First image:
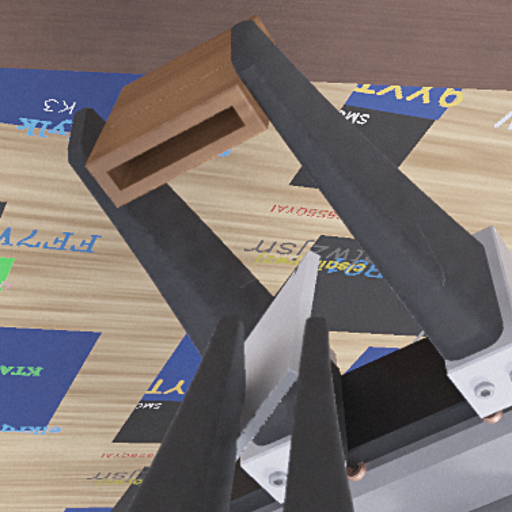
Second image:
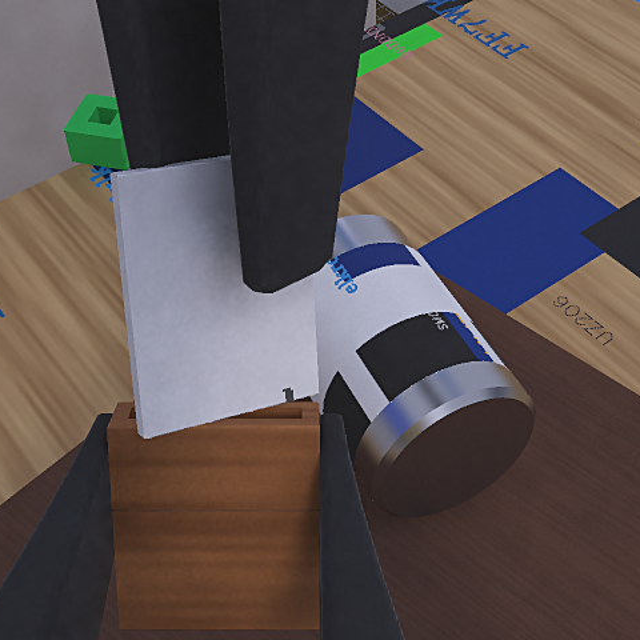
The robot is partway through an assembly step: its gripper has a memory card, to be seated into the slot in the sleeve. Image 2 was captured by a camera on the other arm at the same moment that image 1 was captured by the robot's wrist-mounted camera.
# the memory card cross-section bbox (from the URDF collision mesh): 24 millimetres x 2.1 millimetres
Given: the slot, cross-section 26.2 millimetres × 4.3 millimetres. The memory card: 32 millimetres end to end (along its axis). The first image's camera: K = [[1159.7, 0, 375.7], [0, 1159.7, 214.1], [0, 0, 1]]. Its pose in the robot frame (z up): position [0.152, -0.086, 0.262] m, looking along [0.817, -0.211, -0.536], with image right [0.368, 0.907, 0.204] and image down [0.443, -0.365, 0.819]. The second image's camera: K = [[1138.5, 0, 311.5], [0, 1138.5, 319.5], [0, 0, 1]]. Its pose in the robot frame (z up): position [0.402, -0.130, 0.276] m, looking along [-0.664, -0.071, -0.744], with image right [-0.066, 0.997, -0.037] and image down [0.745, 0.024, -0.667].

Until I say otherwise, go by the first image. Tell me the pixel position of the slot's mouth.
[175, 149]
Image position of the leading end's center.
[280, 300]
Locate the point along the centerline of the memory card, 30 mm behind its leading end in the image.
[257, 415]
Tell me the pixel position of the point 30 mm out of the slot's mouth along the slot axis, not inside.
[144, 237]
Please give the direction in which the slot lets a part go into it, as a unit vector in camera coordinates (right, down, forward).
[0.00, -0.49, 0.87]
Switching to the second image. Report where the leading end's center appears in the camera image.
[231, 413]
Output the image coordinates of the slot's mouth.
[215, 413]
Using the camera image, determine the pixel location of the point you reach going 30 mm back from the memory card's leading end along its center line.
[212, 176]
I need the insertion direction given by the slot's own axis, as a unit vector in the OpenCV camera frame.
[0.00, 0.95, 0.32]
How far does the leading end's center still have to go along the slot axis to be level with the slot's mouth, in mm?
13 mm
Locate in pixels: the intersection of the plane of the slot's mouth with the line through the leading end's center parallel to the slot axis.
[233, 503]
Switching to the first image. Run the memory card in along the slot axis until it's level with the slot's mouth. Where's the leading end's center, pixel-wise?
[285, 262]
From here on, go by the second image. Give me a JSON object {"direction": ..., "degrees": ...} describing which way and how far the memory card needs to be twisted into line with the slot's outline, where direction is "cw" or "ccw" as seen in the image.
{"direction": "cw", "degrees": 29}
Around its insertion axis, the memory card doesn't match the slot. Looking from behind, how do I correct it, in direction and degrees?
Clockwise by 29°
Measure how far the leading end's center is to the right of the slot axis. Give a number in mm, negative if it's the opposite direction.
2
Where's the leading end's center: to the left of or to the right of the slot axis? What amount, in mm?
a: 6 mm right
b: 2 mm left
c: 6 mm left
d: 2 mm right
d
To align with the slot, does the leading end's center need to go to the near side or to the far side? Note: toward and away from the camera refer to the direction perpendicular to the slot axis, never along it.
far side
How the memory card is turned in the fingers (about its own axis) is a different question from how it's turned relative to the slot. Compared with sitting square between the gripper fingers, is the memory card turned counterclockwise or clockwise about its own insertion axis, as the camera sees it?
Clockwise
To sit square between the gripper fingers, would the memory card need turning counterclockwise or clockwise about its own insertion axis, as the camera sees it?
Counterclockwise
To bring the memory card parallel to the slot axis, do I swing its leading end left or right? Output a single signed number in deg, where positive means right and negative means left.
-3
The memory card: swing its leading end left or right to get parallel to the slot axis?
left
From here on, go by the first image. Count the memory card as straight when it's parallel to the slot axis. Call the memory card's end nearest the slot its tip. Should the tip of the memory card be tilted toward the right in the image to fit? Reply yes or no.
no
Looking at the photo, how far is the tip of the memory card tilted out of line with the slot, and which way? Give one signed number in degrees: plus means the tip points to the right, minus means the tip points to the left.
2°
